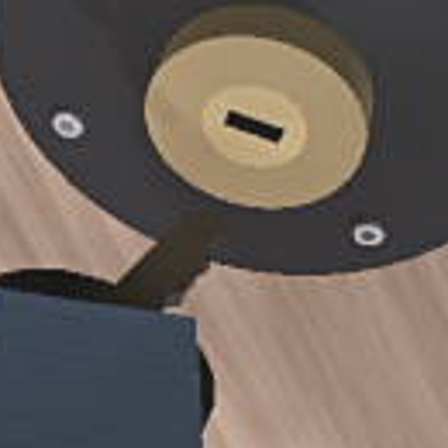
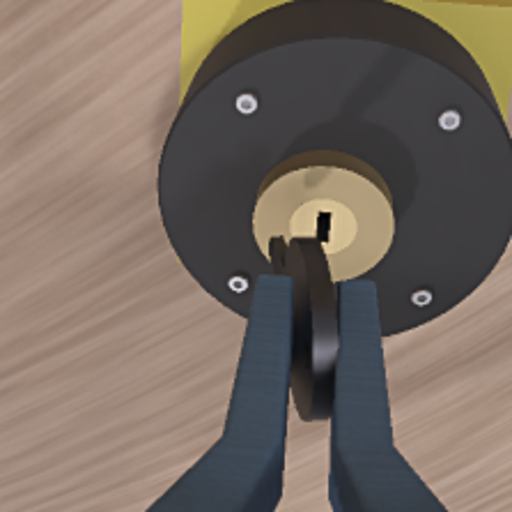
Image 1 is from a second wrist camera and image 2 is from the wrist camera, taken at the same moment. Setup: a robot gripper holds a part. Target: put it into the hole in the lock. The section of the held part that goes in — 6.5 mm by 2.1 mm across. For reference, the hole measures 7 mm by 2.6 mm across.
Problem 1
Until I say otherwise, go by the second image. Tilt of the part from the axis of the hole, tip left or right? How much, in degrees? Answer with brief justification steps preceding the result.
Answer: Tip at (274, 247)
30 mm back along its center line: (302, 316)
If it were straight, that would be at (259, 356)
The difference has a component of 39.4 px right
At about 6.85 px/mm, that's 39.4 / 6.85 = 5.8 mm
Its back end leans asin(5.8 / 30) = 11° that way, so its tip points left
Answer: left, 11°
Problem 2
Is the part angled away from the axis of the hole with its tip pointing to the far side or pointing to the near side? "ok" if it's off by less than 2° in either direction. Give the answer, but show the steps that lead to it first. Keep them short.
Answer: Tip at (274, 247)
30 mm back along its center line: (302, 316)
If it were straight, that would be at (259, 356)
The difference has a component of 37.8 px to the near side
At about 4.98 px/mm, that's 37.8 / 4.98 = 7.6 mm
Its back end leans asin(7.6 / 30) = 15° that way, so its tip points to the far side
Answer: far side
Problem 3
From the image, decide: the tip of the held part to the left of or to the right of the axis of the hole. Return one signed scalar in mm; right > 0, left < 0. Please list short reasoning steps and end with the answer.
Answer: Tip at (274, 247), hole at (323, 227)
Gap along the axis ≈ 8.2 mm
Pushed straight in, it lands at (277, 223)
Its miss has a component of 45.8 px left
Scale that way ≈ 5.36 px/mm
Offset = 45.8 / 5.36 = 8.5 mm
Answer: -8.5
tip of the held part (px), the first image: (218, 220)
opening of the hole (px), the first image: (254, 126)
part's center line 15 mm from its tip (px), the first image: (163, 280)
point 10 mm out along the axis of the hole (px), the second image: (322, 257)
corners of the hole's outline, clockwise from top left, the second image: (317, 211), (331, 212), (328, 242), (315, 241)
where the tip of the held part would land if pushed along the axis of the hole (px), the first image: (233, 174)
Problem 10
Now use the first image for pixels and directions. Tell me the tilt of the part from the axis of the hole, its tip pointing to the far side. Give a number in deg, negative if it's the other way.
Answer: 13
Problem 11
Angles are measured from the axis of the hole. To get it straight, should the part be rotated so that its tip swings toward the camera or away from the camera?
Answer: Toward the camera
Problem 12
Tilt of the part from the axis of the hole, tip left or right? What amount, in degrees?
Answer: right, 14°
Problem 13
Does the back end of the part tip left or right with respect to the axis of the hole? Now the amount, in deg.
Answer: left, 14°
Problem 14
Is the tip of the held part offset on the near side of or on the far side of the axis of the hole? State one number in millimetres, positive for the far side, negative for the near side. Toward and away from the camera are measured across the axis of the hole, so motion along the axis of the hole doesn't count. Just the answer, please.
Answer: 8.5
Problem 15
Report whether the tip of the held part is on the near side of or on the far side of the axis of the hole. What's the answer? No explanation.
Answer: far side
